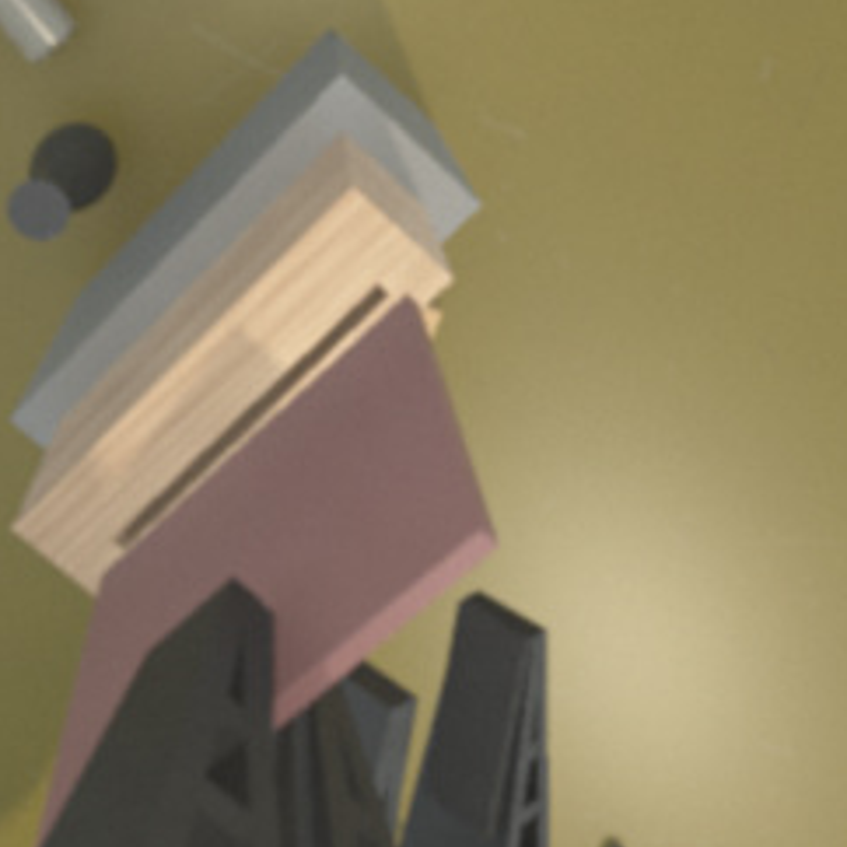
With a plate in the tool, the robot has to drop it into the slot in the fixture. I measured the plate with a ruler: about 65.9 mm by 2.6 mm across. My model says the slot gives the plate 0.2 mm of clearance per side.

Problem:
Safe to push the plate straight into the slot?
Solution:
Not yet. Move the plate 1.6 mm left and 6.6 mm away from the camera. Then slide it straight in.
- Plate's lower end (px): (253,444)
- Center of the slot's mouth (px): (244,422)
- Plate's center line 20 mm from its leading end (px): (250,519)
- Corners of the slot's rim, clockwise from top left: (110,540), (377,282), (390,294), (123,550)
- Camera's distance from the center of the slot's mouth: 19.0 cm
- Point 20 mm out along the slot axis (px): (238,483)
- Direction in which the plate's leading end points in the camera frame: [0.05, -0.30, 0.95]
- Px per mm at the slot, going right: 5.9
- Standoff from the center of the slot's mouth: 19.6 mm
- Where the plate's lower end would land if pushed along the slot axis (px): (257,388)
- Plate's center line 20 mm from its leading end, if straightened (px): (247,517)
